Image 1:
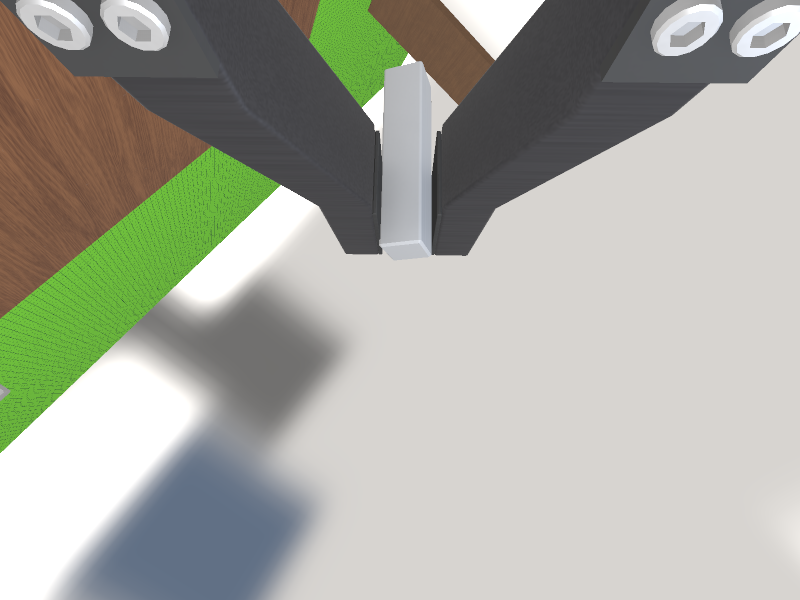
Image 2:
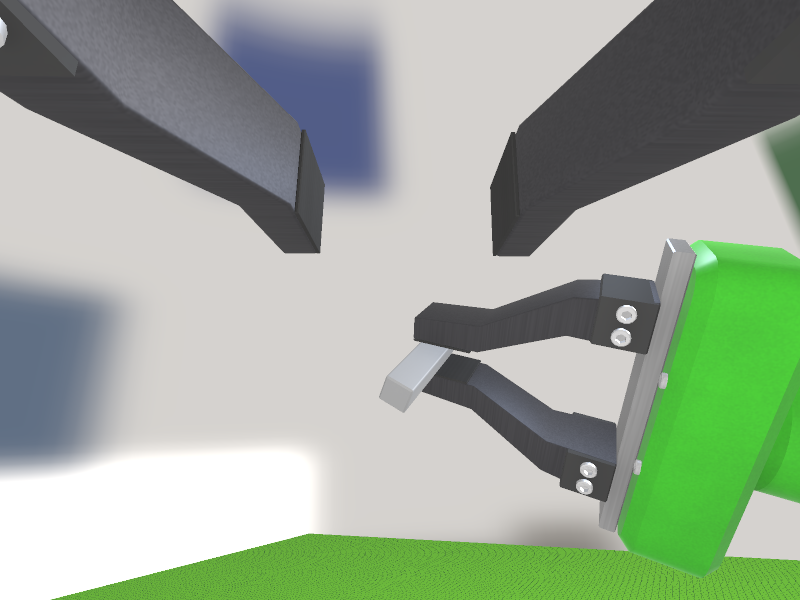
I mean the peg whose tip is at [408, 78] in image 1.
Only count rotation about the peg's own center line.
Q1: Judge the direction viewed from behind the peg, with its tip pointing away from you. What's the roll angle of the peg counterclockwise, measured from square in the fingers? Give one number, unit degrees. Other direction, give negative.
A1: +18
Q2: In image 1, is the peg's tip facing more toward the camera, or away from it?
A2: away
